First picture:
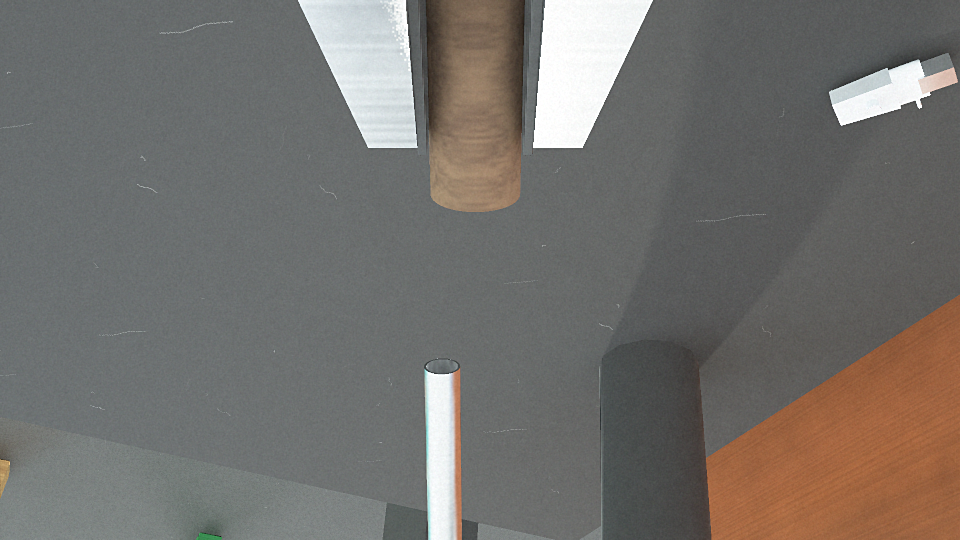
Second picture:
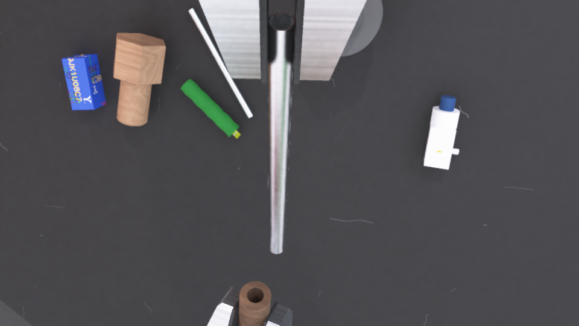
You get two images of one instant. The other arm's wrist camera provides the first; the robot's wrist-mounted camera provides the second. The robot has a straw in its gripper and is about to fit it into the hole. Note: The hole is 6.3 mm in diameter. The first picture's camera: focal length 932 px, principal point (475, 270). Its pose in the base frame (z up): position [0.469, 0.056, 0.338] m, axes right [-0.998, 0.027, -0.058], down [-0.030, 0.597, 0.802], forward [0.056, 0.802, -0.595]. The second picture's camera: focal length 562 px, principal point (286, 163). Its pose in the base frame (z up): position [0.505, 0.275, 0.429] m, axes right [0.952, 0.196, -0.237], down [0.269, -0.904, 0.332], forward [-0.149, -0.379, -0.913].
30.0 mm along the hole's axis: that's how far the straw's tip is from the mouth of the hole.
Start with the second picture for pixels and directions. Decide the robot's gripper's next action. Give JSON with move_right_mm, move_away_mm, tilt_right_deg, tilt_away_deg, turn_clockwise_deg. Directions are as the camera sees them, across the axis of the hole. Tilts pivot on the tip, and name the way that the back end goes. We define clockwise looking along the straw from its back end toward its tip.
{"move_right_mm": -5.9, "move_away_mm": -1.9, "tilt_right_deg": 3, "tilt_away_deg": 8, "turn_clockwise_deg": 0}
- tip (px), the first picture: (442, 366)
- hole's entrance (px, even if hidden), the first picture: (475, 193)
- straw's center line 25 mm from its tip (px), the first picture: (444, 506)
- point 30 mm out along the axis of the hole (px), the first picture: (475, 380)
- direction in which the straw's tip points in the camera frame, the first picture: [0.00, -0.94, -0.35]
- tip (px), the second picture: (276, 246)
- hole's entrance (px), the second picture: (255, 295)
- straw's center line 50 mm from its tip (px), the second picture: (278, 159)
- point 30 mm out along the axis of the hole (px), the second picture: (258, 249)
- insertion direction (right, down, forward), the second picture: [-0.08, 0.68, 0.73]
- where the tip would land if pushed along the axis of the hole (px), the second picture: (271, 292)
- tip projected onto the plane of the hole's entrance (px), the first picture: (438, 182)
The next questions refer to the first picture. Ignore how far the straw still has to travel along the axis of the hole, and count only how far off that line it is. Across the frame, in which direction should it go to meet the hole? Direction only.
right
